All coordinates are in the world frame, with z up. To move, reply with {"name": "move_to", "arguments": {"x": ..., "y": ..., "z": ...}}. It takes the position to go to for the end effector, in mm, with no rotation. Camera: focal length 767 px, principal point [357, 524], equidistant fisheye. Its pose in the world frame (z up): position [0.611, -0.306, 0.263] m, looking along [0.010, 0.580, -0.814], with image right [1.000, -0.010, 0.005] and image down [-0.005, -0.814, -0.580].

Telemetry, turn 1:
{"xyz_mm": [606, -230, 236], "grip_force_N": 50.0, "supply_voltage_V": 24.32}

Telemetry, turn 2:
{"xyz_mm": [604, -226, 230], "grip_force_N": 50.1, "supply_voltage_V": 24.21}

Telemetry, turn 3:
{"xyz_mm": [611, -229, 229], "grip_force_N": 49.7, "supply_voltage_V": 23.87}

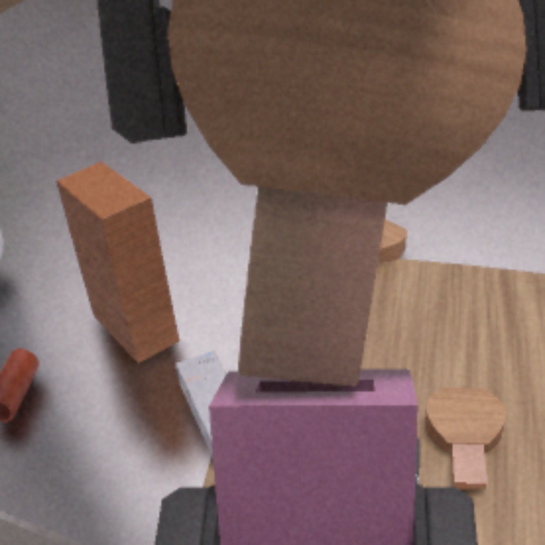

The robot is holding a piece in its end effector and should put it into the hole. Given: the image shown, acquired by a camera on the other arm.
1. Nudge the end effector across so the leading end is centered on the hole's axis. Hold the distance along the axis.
{"name": "move_to", "arguments": {"x": 613, "y": -225, "z": 227}}
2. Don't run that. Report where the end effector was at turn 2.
[604, -226, 230]
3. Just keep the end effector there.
{"name": "move_to", "arguments": {"x": 611, "y": -229, "z": 229}}
